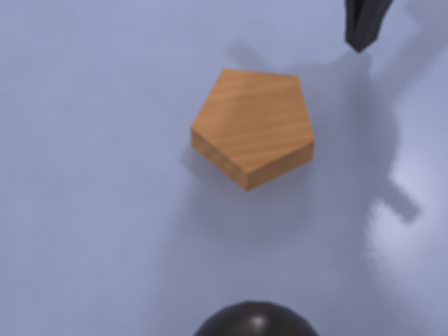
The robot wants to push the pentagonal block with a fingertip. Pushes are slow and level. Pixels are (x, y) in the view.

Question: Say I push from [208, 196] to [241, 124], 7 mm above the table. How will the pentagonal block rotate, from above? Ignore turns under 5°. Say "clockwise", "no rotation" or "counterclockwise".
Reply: clockwise
